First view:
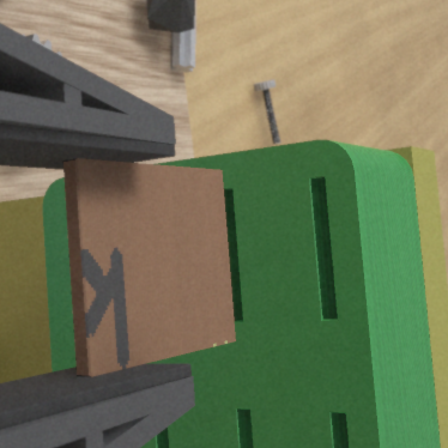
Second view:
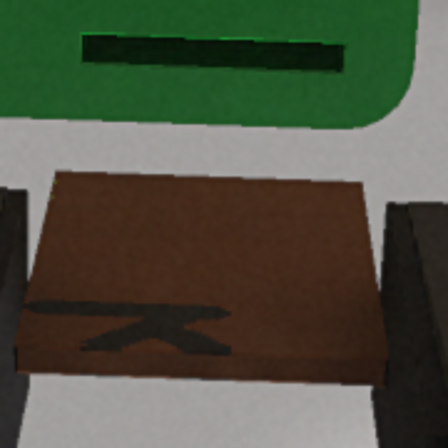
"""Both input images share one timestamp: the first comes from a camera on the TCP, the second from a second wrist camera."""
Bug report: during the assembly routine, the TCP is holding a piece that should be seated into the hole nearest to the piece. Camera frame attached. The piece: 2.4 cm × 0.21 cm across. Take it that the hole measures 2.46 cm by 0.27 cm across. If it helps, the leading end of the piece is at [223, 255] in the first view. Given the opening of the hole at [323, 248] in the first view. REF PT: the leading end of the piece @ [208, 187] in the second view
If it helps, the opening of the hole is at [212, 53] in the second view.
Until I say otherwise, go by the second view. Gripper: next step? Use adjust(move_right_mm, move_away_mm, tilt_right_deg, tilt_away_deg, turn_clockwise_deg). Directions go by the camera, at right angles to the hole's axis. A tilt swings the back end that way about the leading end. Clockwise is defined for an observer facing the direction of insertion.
adjust(0.0, -0.3, 0, 0, 0)
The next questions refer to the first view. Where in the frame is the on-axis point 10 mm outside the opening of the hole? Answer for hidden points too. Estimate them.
[298, 250]
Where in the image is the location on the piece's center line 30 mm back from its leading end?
[87, 266]
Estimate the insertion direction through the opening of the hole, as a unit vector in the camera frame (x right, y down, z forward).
[0.55, 0.04, 0.83]
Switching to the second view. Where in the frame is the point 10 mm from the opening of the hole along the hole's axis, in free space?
[211, 86]
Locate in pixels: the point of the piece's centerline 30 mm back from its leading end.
[201, 353]
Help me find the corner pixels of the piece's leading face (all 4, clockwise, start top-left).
[55, 169], [362, 180], [360, 205], [55, 194]
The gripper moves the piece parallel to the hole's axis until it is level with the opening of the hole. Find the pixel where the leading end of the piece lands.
[212, 56]
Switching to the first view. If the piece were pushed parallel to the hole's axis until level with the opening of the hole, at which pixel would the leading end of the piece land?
[324, 247]
